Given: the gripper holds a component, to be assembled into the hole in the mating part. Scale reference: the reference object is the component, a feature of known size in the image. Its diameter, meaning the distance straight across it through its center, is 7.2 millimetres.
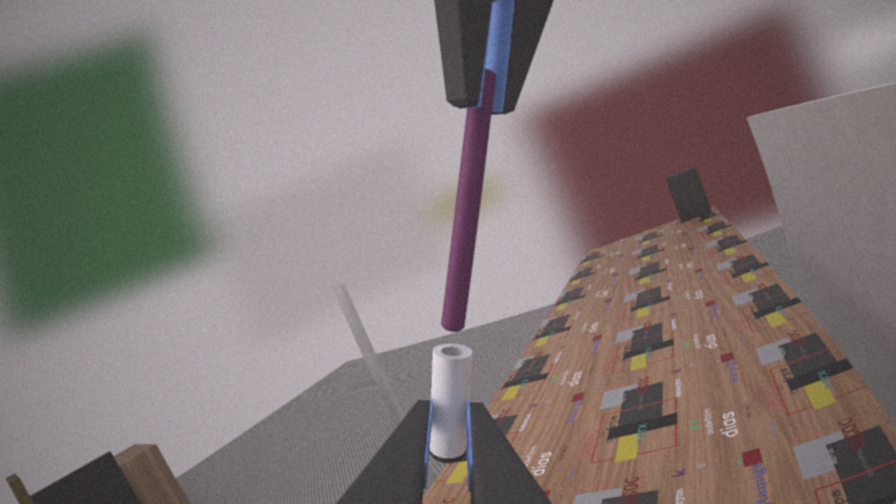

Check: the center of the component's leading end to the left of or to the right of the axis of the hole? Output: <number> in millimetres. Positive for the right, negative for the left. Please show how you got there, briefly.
Tip at (452, 329), hole at (452, 351)
Gap along the axis ≈ 11.5 mm
Pushed straight in, it lands at (450, 363)
Its miss has a component of 1.5 px to the left
Scale that way ≈ 3.17 px/mm
Offset = 1.5 / 3.17 = 0.5 mm
Final answer: -0.5
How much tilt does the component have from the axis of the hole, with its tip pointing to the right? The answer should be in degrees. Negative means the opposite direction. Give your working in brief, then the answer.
Tip at (452, 329)
50 mm back along its center line: (473, 159)
If it were straight, that would be at (460, 158)
The difference has a component of 13.2 px to the right
At about 3.57 px/mm, that's 13.2 / 3.57 = 3.7 mm
Its back end leans asin(3.7 / 50) = 4° that way, so its tip points to the left
Final answer: -4
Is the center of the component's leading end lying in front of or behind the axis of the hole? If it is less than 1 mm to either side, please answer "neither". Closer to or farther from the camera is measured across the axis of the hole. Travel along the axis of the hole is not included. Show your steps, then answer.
Tip at (452, 329), hole at (452, 351)
Gap along the axis ≈ 11.5 mm
Pushed straight in, it lands at (450, 363)
Its miss has a component of 12.8 px toward the viewer
Scale that way ≈ 1.28 px/mm
Offset = 12.8 / 1.28 = 10.0 mm
Final answer: In front
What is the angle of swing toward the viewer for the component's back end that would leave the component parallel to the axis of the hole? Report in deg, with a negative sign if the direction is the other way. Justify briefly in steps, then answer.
If it were straight, the component would be seen about 69° from end-on
It's seen about 72° from end-on
Its back end leans 72 - 69 = 3° away from the viewer, so its tip points toward the viewer
Final answer: 3
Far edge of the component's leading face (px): (452, 326)
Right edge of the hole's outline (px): (464, 351)
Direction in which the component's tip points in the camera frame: [-0.12, 0.98, 0.16]
